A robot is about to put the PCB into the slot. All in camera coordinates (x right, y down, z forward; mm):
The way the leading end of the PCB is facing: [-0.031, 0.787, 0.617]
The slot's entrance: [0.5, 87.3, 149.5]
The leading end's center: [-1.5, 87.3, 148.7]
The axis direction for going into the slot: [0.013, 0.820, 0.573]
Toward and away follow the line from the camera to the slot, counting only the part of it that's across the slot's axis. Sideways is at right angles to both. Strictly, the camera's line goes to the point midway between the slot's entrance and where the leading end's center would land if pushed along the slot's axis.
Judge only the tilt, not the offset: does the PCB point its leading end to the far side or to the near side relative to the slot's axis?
far side
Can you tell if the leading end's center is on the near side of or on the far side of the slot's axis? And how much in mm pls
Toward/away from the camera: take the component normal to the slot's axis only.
1 mm to the near side
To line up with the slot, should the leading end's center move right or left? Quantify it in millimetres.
2 mm right
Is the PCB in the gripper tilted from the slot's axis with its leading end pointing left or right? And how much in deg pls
2° left
